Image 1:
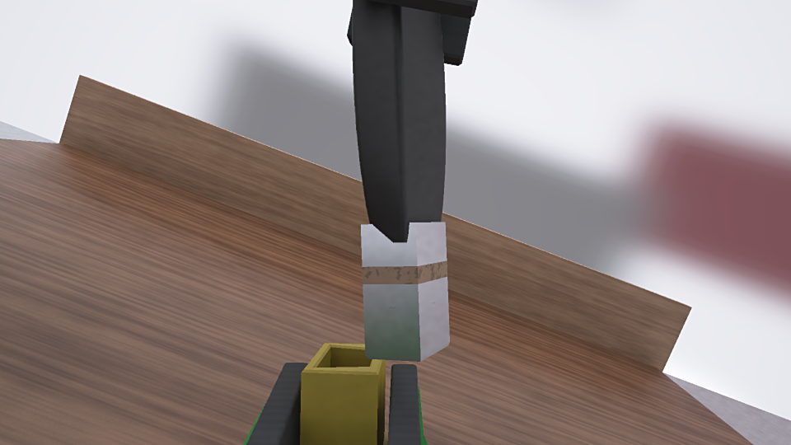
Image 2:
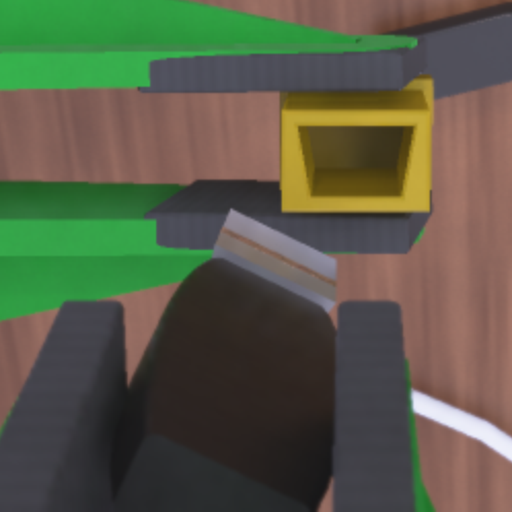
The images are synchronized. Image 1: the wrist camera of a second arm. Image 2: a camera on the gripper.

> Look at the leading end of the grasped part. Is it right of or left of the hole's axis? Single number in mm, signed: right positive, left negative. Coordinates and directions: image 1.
11.2
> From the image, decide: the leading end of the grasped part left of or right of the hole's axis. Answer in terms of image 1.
Right
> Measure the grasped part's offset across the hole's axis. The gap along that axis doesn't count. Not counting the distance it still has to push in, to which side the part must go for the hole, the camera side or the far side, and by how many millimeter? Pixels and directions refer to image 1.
To the far side, 12.0 mm.
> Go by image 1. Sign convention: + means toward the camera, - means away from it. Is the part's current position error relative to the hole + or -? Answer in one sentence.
The error is +.
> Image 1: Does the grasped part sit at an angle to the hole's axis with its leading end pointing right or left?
Right
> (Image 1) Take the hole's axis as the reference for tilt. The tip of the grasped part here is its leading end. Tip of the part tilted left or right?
Right
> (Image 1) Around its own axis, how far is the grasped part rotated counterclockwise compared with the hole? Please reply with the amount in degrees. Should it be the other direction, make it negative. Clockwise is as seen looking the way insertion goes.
-25.7
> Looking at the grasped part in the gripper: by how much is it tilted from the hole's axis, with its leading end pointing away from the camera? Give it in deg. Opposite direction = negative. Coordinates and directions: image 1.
-1.2
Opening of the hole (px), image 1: (347, 356)
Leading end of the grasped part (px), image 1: (411, 351)
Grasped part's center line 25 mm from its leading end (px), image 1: (406, 199)
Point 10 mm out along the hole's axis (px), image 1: (348, 303)
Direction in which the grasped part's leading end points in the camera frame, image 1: [0.04, 1.00, -0.01]
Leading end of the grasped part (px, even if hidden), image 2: (268, 265)
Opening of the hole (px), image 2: (355, 162)
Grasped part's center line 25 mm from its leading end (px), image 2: (255, 320)
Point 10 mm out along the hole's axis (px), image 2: (355, 179)
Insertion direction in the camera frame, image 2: [0.01, -0.04, 1.00]
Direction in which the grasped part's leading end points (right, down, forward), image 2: [-0.01, 0.02, 1.00]
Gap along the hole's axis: 4.3 mm
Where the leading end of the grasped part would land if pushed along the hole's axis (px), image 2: (270, 255)
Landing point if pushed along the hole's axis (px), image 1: (411, 376)
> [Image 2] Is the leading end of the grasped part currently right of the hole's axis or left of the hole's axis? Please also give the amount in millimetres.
11.0 mm left
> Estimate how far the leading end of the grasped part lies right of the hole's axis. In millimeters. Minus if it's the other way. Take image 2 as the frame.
-11.0
